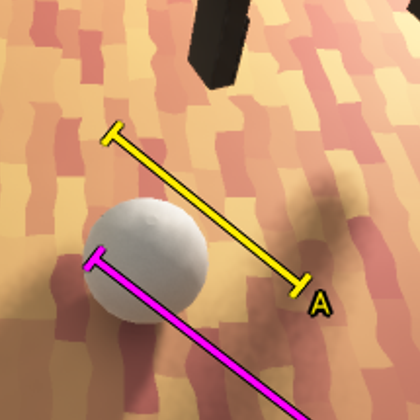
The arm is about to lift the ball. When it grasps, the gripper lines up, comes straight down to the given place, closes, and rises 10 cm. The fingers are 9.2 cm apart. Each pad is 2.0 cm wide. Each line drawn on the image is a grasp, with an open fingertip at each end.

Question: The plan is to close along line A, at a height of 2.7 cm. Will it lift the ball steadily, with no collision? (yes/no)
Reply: no
